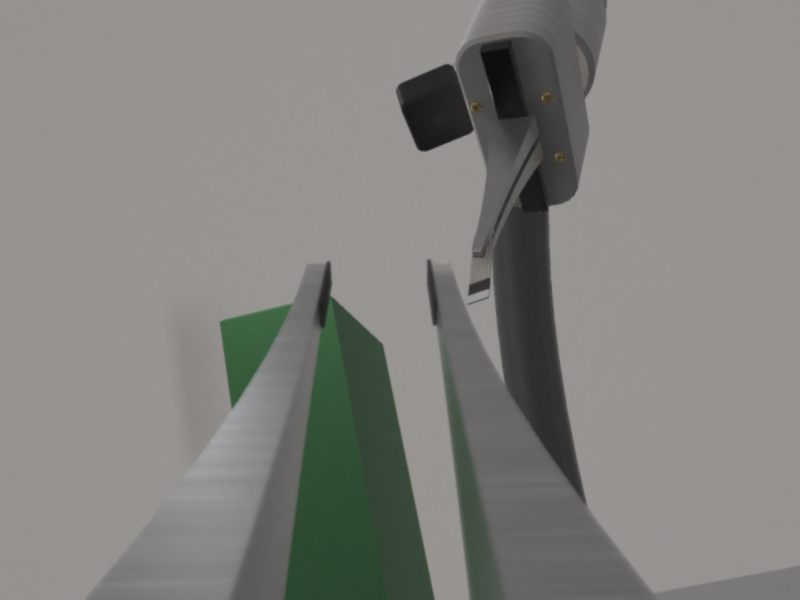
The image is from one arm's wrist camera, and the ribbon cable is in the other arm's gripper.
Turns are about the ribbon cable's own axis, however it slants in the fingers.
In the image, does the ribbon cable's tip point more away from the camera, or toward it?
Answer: toward
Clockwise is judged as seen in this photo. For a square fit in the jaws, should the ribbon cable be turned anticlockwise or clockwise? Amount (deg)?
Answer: clockwise, 16 degrees
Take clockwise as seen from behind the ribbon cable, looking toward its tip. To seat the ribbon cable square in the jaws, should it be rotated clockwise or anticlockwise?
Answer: anticlockwise
